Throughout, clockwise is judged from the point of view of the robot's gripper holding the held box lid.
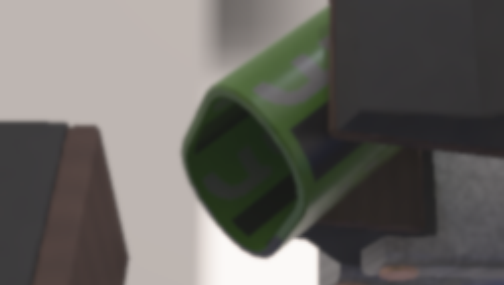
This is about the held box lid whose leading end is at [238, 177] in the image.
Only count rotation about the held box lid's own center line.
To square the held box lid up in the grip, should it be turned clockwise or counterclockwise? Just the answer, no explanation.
Counterclockwise
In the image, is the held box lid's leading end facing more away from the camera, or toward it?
Toward
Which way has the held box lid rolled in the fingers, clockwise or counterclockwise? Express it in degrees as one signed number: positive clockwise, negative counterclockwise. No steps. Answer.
7
